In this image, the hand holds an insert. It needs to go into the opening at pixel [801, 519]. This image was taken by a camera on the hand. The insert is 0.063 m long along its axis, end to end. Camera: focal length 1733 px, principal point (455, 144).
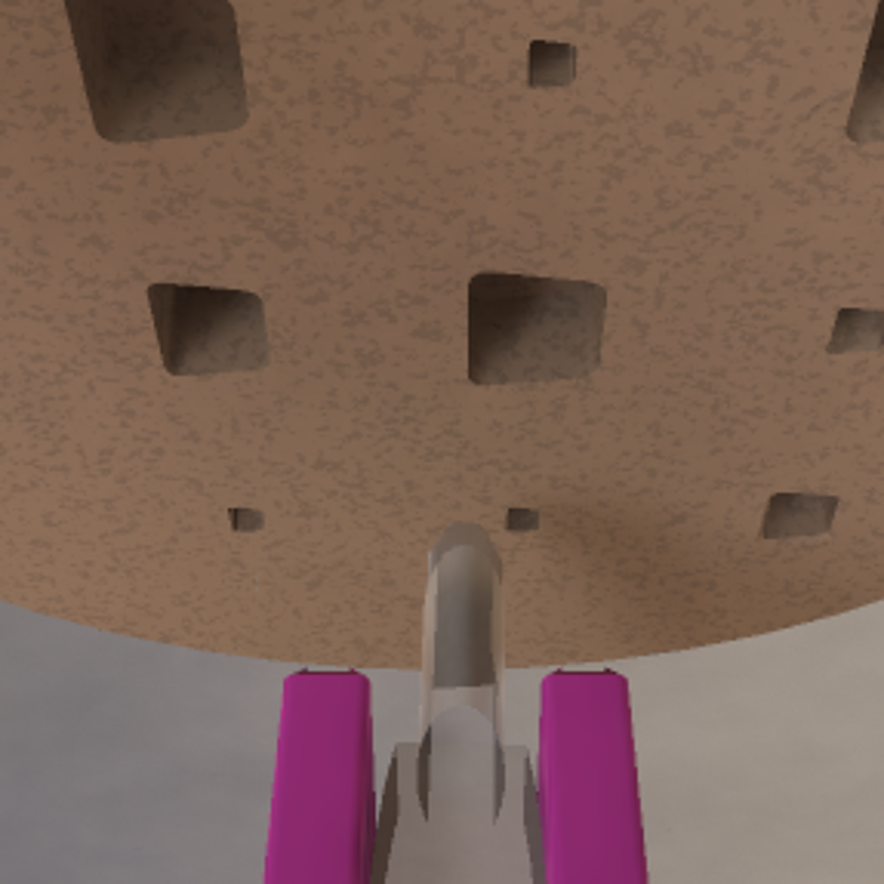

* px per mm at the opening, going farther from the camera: 5.7
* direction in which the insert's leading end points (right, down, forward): [0.02, -0.65, 0.76]
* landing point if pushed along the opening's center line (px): (466, 458)
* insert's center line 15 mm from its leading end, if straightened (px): (467, 726)
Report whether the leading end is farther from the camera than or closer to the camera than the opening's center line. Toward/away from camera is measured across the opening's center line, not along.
closer
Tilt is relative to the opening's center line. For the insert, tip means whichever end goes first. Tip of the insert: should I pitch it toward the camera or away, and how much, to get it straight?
Toward, 9°
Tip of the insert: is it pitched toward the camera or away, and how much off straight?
Away, 9°
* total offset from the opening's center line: 30 mm
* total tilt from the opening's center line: 9°
